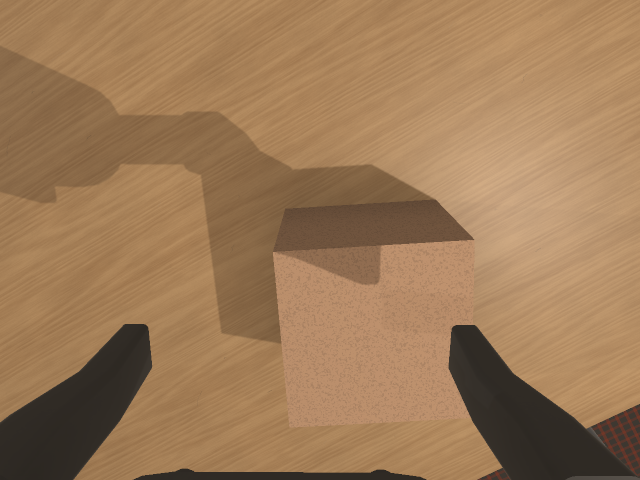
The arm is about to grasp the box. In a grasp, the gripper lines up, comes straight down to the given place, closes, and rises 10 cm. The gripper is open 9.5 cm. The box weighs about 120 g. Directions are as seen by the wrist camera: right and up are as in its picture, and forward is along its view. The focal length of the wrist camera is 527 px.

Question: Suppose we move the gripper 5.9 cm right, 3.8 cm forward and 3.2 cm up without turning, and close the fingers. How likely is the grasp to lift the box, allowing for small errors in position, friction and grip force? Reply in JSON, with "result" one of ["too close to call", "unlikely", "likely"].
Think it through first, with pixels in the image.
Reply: Open fingertips: (334, 245) and (578, 246)
Their height above the table: 7.8 cm
Way in: clear.
Between the pads: nothing. They close 0.4 cm short of it.
Answer: {"result": "unlikely"}
